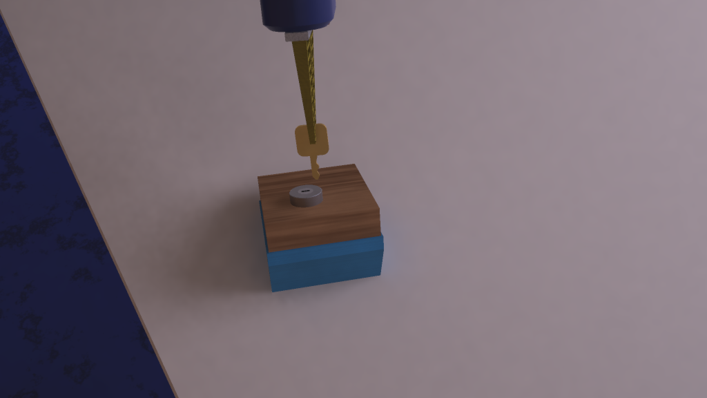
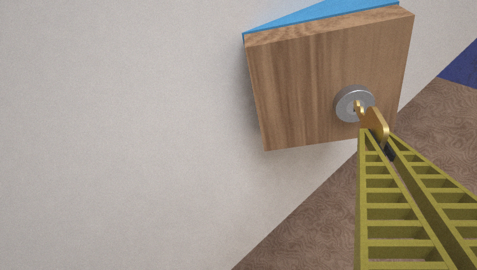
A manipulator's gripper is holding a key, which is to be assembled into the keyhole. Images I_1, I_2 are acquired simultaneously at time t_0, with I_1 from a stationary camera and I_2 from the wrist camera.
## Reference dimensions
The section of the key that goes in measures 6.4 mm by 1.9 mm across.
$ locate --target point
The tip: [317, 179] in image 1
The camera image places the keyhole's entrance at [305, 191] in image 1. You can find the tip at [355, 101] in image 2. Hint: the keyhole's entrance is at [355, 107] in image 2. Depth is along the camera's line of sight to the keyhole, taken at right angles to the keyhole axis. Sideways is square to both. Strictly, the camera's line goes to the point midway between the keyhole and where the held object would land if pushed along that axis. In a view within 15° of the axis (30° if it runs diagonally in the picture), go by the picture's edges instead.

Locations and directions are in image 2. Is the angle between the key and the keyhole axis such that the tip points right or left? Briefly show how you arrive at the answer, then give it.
Tip at [355, 101]
20 mm back along its center line: [364, 119]
If it were straight, that would be at [366, 119]
The difference has a component of 1.6 px left
At about 1.83 px/mm, that's 1.6 / 1.83 = 0.9 mm
Its back end leans asin(0.9 / 20) = 3° that way, so its tip points right
So: right
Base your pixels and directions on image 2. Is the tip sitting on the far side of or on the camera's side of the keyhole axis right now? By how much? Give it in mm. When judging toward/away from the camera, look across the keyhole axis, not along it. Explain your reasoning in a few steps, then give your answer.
Image 2: tip at [355, 101], keyhole at [355, 107]
Image 1: tip at [317, 179], keyhole at [305, 191]
Let g be the gap along the axis, d the offset away from image 2's camera, and s the offset to the right in image 2
s ≈ 1.8 mm
In image 2 it looks -3.6 mm out along the axis: 0.63 g + 0.78 d - 0.01 s = -3.6
In image 1 it looks 8.7 mm out along the axis: 0.92 g - 0.2 d - 0.33 s = 8.7
Solving: g = 7.7 mm, d = -10.8 mm
So: camera's side, 10.8 mm
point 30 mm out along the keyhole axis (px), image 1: [301, 156]
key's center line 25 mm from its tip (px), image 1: [313, 149]
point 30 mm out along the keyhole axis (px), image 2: [371, 134]
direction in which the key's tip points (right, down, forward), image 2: [0.03, -0.65, 0.76]
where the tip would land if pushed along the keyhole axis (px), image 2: [351, 95]
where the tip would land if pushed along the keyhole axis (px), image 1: [317, 187]
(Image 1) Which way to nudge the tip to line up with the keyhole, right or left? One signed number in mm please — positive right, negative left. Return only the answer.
-10.1
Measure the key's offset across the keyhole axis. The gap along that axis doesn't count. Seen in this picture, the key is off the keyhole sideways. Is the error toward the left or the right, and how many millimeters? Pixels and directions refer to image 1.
Toward the right, 10.1 mm
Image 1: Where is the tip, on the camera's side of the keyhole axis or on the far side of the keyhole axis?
far side
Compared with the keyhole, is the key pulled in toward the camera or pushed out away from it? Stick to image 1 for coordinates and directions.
Pushed out
